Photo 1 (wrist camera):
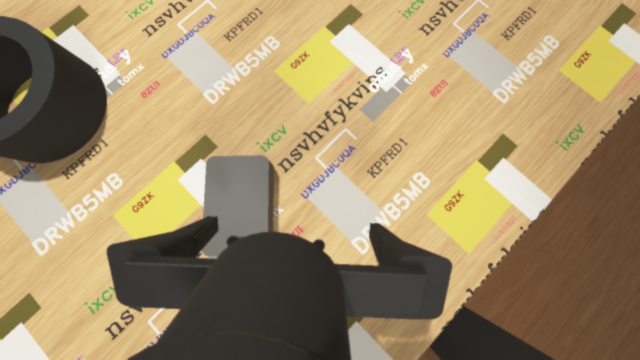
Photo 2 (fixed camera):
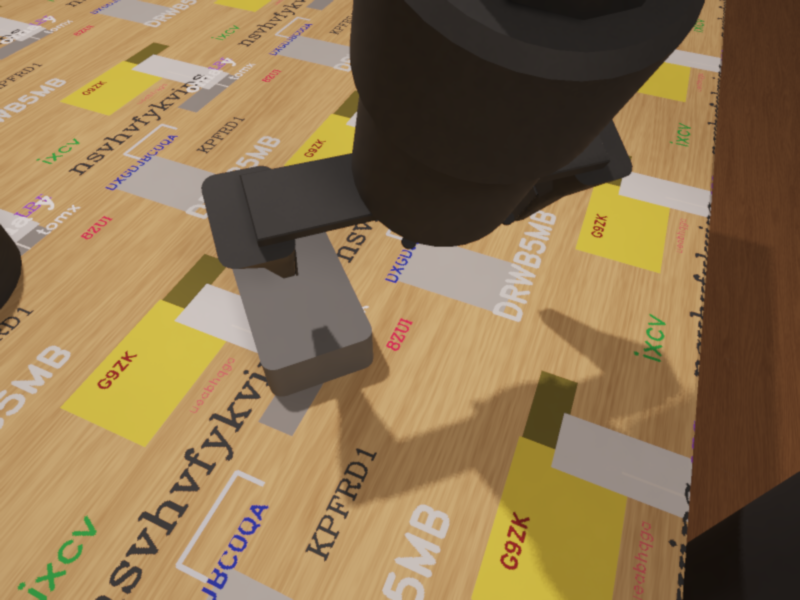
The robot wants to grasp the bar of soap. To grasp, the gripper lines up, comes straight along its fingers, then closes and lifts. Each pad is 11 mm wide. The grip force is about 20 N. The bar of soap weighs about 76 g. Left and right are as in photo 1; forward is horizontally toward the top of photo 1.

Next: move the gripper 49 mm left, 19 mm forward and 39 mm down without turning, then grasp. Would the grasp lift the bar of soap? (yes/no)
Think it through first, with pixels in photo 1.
Open fingertips: [179, 198] and [299, 203]
Their height above the table: 18 mm
Way in: clear.
The fingers overlap it by 8 mm from their tips.
Width at the pads: 51 mm
Once gripped, the pads press on it head-on.
Weight: about 76 g
Center of mass: [240, 205]
The pads can hold that.
Answer: yes
